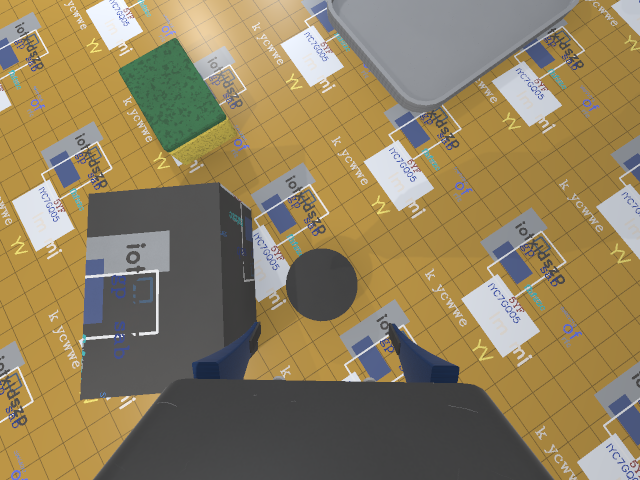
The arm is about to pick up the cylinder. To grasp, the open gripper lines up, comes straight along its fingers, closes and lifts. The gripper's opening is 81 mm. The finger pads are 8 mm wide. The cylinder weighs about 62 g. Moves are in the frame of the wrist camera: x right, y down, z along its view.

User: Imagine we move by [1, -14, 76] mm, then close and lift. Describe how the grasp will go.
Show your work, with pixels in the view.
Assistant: Open fingertips: [281, 282] and [366, 283]
Their height above the table: 9 mm
Way in: clear.
The fingers overlap it by 14 mm from their tips.
Width at the pads: 64 mm
Once gripped, the pads press on it head-on.
Weight: about 62 g
Center of mass: [321, 283]
The pads can hold that.
Answer: It's held firmly, and lifts cleanly.
